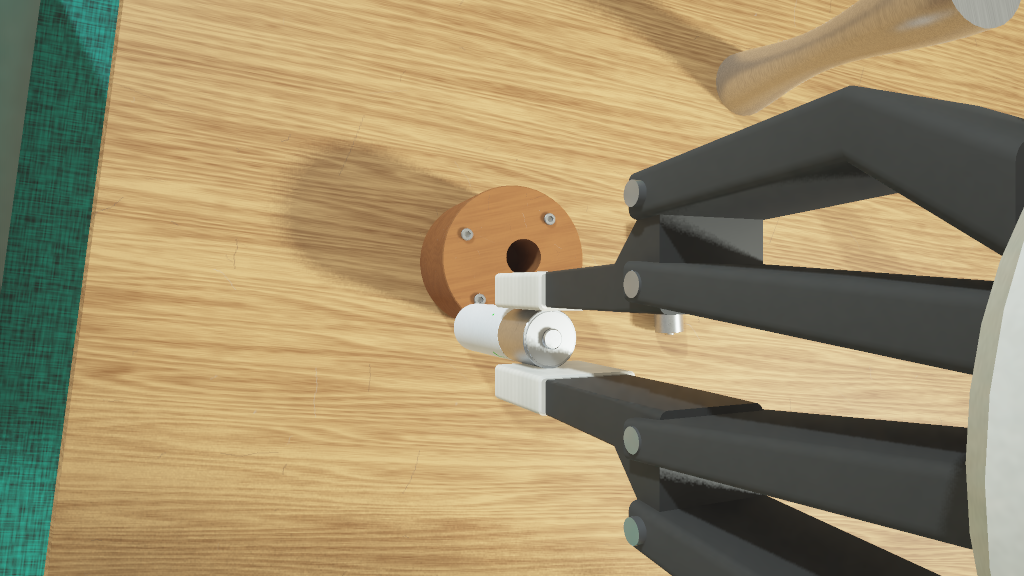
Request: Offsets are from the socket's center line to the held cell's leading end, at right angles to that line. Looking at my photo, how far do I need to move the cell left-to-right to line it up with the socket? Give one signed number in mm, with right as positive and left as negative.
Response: +36.1 mm
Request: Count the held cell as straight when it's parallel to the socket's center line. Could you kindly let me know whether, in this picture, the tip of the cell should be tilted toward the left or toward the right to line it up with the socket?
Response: The tip should be tilted toward the right.
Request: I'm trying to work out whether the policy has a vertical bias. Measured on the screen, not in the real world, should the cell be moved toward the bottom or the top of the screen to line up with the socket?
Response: Top
